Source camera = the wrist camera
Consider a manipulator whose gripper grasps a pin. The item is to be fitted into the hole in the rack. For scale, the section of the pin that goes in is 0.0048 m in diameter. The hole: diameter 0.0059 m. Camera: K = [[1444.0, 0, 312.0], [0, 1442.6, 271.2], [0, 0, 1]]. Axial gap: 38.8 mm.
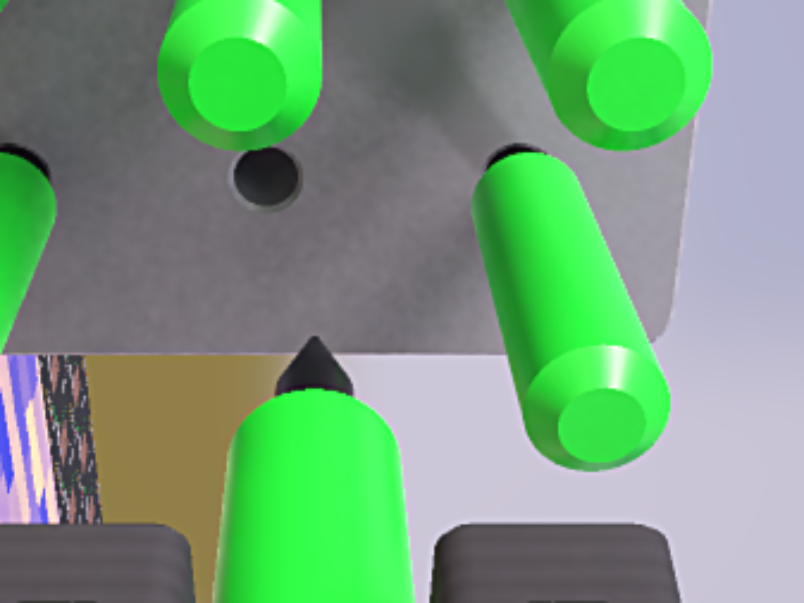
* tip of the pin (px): (314, 340)
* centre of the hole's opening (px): (265, 178)
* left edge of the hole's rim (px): (233, 177)
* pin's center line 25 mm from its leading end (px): (313, 568)
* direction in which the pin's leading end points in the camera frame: [0.00, -0.41, 0.91]
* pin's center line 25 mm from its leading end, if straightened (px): (314, 579)
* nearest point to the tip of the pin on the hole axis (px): (248, 395)
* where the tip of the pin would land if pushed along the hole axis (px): (314, 135)
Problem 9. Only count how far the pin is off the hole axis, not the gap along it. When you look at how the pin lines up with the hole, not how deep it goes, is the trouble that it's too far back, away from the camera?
No
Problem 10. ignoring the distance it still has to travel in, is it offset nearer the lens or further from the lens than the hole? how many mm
nearer the lens, 4.4 mm
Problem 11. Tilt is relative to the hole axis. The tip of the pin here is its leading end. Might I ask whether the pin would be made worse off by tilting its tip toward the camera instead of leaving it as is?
No
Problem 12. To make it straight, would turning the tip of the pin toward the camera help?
Yes
